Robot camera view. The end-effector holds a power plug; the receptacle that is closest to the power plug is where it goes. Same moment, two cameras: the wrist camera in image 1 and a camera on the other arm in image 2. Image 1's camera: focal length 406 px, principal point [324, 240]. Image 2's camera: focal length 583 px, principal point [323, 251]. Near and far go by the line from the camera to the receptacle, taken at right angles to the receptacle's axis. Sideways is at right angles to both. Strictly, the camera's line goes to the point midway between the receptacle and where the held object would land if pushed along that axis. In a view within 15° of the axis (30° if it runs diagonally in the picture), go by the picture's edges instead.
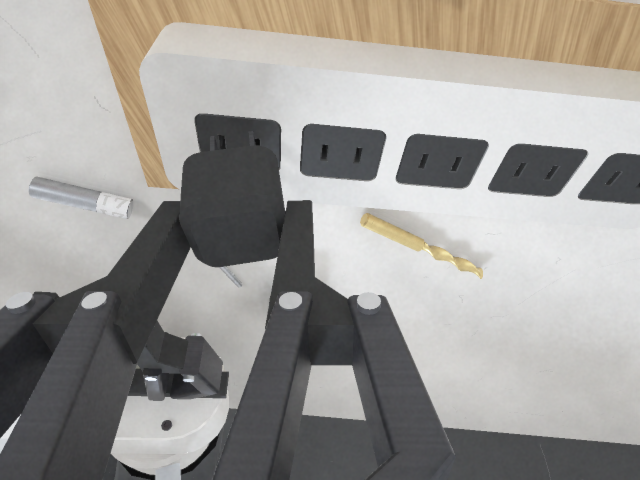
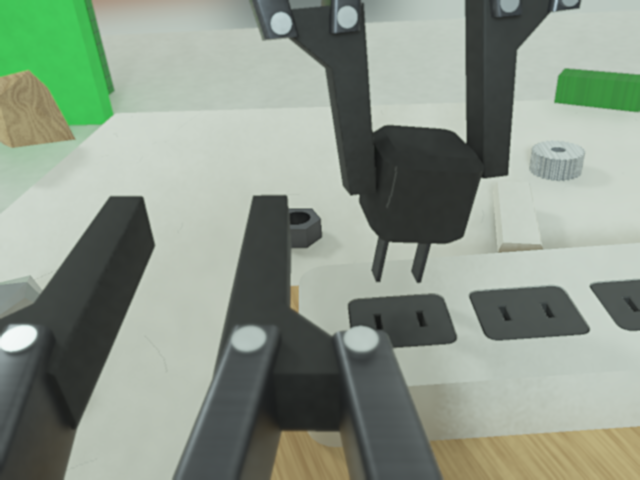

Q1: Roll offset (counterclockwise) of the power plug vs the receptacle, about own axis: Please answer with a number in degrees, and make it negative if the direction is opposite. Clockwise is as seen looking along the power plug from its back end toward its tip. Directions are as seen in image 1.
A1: 7
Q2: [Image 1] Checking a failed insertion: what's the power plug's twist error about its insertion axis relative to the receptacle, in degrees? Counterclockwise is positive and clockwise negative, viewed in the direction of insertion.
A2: 7°
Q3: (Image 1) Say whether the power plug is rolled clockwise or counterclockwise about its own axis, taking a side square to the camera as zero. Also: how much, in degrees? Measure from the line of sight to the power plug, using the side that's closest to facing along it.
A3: 9° counterclockwise
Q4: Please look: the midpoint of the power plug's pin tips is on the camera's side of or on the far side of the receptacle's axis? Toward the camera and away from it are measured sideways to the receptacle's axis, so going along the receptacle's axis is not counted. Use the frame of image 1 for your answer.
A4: Camera's side
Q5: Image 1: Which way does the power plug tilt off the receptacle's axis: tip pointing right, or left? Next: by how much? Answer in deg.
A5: 10° left
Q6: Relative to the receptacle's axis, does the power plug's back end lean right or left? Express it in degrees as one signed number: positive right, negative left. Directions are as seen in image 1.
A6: 10
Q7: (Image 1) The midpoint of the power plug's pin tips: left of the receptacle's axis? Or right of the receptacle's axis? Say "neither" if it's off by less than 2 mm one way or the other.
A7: Left
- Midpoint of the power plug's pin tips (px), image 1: [233, 140]
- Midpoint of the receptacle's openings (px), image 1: [239, 145]
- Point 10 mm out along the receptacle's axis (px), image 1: [235, 162]
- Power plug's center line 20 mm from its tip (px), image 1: [235, 180]
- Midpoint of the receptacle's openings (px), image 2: [400, 320]
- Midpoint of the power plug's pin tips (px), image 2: [395, 277]
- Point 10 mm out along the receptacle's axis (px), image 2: [400, 293]
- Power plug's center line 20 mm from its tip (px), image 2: [409, 219]
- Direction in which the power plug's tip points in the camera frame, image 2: [-0.13, 0.84, 0.52]
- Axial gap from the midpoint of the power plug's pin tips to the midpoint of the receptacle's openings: 9.2 mm
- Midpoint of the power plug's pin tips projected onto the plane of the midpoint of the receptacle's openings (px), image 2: [395, 302]
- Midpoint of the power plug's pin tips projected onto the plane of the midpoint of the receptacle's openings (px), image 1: [237, 124]
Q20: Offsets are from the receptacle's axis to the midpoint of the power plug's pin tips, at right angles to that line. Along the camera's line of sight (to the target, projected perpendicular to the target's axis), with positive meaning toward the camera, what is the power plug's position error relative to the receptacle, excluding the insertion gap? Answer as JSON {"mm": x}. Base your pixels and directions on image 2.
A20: {"mm": -8.8}
